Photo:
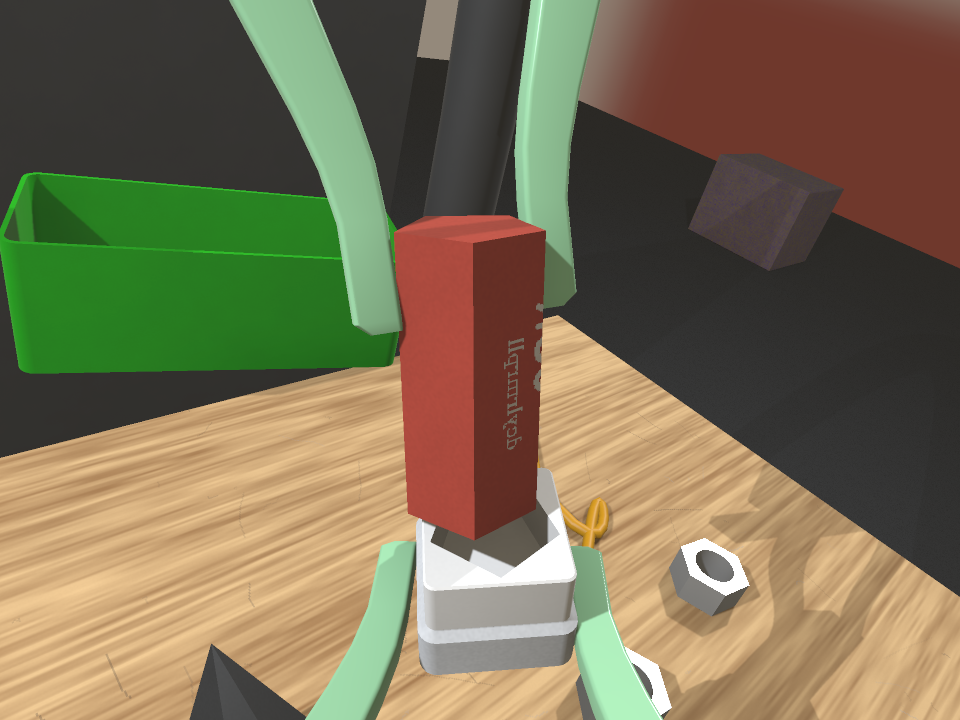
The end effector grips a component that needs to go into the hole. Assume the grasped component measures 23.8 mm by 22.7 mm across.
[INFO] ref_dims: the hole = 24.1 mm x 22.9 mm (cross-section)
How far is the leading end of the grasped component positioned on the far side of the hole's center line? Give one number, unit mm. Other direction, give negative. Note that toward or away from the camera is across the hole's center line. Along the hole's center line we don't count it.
+3
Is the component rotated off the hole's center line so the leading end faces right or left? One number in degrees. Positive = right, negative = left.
+1
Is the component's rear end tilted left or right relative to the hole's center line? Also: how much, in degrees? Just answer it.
1 deg left
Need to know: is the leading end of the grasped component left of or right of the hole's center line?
Left
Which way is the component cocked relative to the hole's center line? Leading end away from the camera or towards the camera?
Towards
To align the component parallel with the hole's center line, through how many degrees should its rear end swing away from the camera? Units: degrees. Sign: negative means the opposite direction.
-13
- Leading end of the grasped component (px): [471, 499]
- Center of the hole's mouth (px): [493, 521]
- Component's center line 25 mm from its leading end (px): [470, 379]
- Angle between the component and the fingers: 13 deg
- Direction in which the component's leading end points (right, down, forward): [0.00, 0.93, 0.37]
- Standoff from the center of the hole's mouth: 2 mm
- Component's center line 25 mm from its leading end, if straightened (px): [472, 396]
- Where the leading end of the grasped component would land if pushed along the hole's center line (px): [471, 508]
